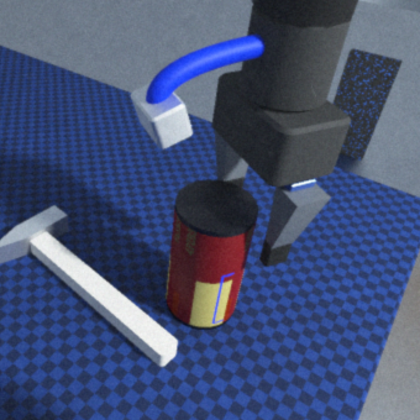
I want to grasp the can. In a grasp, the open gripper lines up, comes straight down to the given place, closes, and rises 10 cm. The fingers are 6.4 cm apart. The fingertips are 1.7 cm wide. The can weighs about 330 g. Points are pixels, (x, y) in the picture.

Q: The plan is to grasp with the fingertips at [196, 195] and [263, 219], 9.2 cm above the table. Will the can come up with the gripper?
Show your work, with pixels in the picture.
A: Way in: clear.
The fingers overlap it by 3.0 cm from their tips.
They meet a corner or a slope.
That's too steep for friction to hold.
Answer: No.
